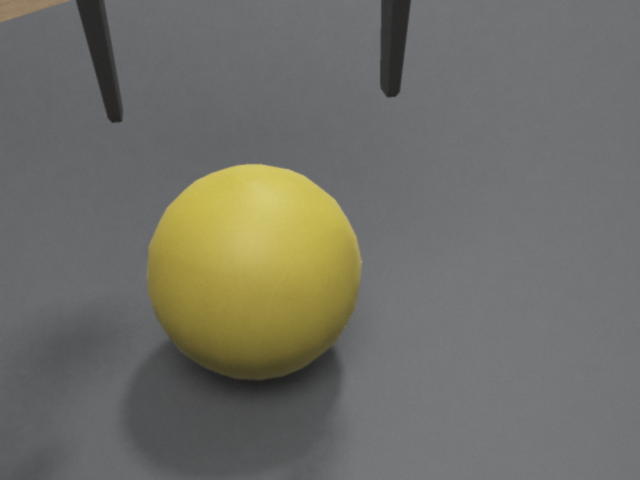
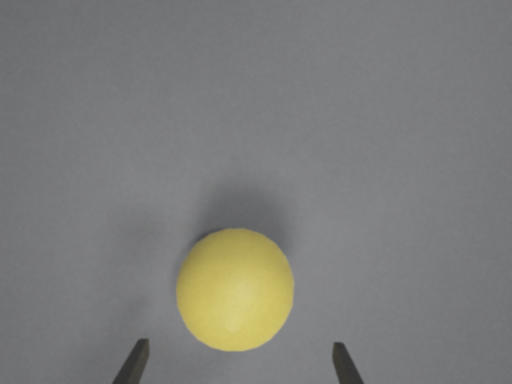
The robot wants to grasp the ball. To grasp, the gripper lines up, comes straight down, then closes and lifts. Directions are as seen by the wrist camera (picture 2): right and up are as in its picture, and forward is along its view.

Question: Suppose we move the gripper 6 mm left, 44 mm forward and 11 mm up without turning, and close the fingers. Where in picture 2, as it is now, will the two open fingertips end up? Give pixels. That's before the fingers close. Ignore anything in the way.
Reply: [166, 285] and [301, 288]

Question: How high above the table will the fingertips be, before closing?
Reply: 40 mm

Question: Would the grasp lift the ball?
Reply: Yes.
